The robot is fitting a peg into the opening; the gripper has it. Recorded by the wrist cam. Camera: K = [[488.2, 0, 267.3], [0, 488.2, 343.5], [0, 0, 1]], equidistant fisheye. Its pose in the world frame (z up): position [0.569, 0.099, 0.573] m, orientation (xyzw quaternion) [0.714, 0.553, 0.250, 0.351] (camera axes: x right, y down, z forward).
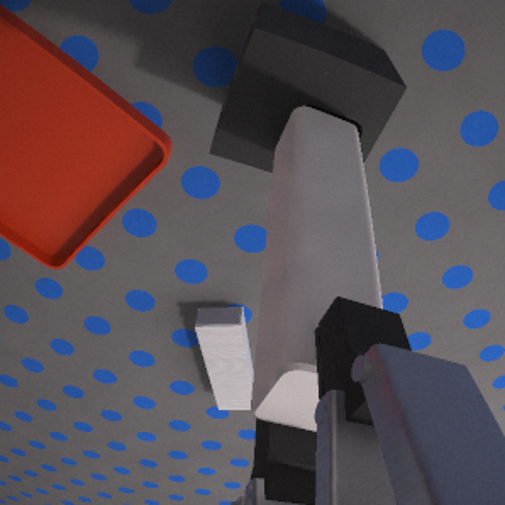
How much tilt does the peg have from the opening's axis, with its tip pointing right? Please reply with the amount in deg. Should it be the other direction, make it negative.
2

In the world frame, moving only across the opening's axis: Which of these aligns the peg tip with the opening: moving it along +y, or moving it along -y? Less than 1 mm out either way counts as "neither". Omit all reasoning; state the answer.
+y

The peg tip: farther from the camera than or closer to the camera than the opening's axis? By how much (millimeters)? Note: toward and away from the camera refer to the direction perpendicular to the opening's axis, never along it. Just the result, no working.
2 mm closer

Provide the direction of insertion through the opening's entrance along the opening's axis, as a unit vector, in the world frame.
[0.00, 0.00, -1.00]

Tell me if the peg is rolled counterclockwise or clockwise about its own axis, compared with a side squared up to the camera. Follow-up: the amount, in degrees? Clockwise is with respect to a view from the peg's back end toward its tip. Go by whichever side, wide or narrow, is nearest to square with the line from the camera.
25 degrees clockwise

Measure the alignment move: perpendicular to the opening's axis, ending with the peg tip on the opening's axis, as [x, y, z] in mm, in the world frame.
[2.5, 2.0, 0.0]

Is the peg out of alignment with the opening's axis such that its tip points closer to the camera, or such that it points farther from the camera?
Closer

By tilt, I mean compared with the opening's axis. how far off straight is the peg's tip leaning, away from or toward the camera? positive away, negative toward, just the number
-3°

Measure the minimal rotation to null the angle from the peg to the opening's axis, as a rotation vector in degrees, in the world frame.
[-2, -3, 0]

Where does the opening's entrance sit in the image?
(321, 141)

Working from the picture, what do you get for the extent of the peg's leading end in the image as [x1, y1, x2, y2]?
[275, 104, 358, 174]

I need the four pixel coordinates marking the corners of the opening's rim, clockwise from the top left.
(302, 101), (366, 125), (337, 178), (277, 157)

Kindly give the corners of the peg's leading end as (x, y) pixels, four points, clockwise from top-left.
(298, 104), (358, 127), (331, 174), (275, 155)

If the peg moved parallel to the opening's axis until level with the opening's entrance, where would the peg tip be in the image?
(315, 137)

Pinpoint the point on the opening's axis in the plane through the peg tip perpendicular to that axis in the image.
(321, 145)
